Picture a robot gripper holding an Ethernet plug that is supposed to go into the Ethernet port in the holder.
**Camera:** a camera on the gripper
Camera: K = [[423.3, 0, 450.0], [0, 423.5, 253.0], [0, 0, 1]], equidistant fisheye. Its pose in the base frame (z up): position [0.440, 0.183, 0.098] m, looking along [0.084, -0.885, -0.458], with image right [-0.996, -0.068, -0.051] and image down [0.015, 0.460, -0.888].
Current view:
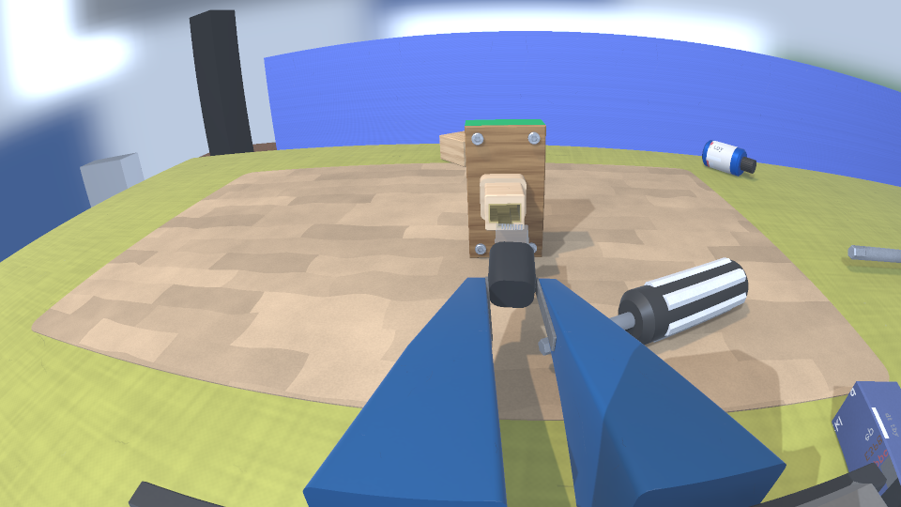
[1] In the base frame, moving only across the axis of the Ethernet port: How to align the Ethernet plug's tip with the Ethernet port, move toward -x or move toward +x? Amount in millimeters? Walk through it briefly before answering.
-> Move to the right ≈ -1.5 mm, along [-0.99, 0.00, 0.13]
Move further from the camera ≈ -0.2 mm, along [-0.13, 0.00, -0.99]
x: -1.5 × -0.99 + -0.2 × -0.13 = 1.5 mm
Answer: 1.5 mm +x

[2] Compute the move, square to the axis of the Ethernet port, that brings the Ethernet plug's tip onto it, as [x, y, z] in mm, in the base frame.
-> [1.5, 0.0, 0.0]

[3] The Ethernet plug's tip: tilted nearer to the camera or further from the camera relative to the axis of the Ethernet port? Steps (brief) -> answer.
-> If it were straight, the Ethernet plug would be seen about 25° from end-on
It's seen about 33° from end-on
Its tail end leans 33 - 25 = 8° further from the camera, so its tip points nearer to the camera
Answer: nearer

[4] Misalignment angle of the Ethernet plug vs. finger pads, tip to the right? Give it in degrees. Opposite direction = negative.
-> +4

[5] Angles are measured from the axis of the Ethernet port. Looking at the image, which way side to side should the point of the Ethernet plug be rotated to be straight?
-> Left

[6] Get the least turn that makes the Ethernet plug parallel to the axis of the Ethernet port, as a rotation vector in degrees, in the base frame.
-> [9, 0, 3]

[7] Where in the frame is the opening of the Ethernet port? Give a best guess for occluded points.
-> [505, 213]

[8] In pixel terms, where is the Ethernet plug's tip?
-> [511, 231]

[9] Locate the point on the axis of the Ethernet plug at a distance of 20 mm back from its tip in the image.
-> [511, 264]

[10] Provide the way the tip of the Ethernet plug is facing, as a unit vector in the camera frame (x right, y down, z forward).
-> [0.11, -0.59, 0.80]

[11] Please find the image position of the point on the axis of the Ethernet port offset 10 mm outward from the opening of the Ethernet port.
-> [506, 222]

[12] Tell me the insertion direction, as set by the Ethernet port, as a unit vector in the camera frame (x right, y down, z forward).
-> [0.07, -0.46, 0.89]

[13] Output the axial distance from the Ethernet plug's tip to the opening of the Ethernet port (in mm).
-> 17.8

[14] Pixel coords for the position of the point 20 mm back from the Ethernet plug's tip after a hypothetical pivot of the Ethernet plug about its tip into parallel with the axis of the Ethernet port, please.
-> [515, 256]

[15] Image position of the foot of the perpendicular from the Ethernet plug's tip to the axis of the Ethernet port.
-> [507, 231]

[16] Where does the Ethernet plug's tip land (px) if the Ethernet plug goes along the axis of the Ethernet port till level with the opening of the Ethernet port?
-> [508, 213]
